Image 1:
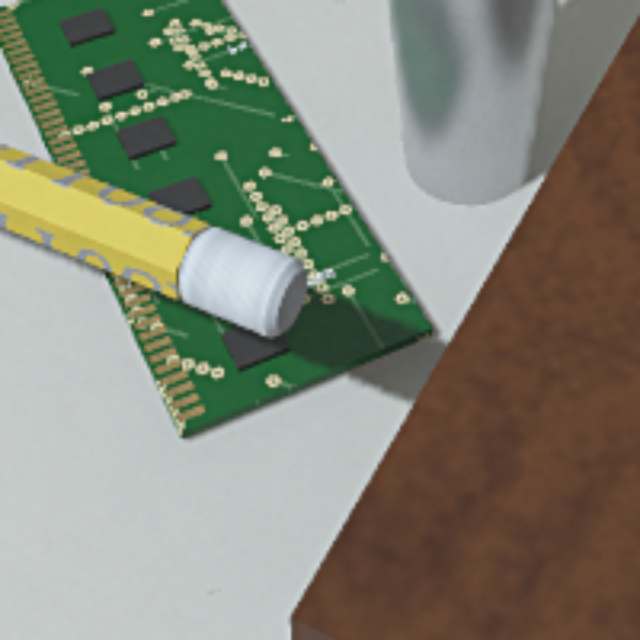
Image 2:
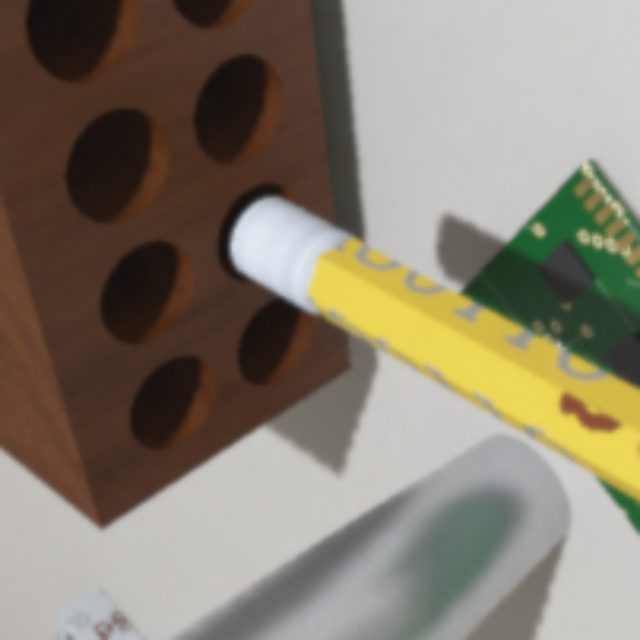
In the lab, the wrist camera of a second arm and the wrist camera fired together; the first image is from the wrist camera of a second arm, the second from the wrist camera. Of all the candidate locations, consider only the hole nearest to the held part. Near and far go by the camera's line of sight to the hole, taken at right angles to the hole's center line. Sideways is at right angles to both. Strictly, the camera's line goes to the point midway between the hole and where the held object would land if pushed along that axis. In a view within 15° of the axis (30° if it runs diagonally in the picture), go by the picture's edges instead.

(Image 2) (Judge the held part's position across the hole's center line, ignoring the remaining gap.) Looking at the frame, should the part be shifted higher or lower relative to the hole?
Lower
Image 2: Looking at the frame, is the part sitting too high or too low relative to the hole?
Too high
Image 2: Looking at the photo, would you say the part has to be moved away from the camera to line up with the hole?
No
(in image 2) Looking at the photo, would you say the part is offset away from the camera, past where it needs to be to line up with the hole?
Yes
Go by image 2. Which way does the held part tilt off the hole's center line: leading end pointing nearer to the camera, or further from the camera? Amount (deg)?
0 degrees
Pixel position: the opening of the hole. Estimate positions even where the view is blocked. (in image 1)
[484, 369]
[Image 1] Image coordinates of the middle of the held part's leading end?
[292, 301]
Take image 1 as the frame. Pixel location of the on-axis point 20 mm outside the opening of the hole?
[315, 301]
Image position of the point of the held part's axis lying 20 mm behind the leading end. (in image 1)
[139, 239]
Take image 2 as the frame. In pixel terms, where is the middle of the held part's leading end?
[258, 233]
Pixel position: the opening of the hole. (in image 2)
[119, 166]
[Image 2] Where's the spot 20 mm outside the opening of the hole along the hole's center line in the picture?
[230, 230]
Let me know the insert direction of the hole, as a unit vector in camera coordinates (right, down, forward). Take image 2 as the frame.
[-0.75, -0.43, 0.50]
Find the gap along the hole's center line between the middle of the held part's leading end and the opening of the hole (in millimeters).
22.9
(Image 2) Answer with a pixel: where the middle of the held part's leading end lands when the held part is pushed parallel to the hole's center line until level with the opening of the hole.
[129, 161]
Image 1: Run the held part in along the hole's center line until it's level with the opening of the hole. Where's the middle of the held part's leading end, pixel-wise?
[483, 378]
